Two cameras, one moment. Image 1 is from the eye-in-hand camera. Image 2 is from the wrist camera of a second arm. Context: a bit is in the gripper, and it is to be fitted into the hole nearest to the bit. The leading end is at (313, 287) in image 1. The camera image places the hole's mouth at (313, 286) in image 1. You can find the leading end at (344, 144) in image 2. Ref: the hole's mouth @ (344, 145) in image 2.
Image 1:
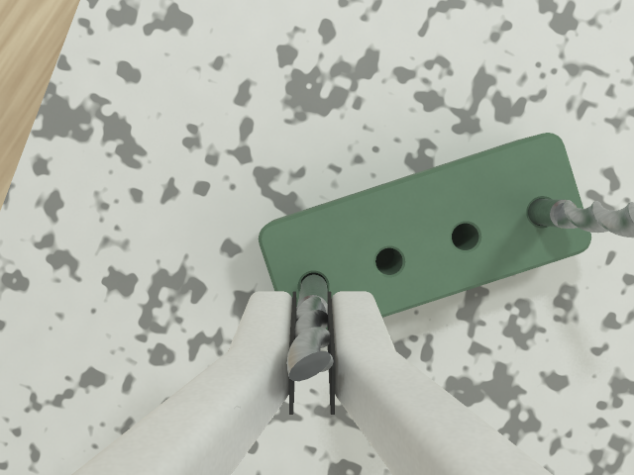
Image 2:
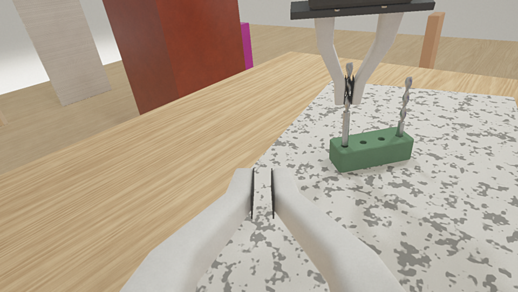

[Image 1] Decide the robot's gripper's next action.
It's lined up and straight, so slide it straight in.
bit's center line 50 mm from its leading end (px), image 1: (312, 319)
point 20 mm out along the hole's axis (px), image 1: (313, 297)
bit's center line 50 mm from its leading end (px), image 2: (347, 101)
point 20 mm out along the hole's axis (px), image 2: (345, 129)
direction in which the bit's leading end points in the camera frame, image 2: [0.09, 0.85, 0.52]
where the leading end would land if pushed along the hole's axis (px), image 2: (344, 145)
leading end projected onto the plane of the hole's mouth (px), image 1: (313, 286)
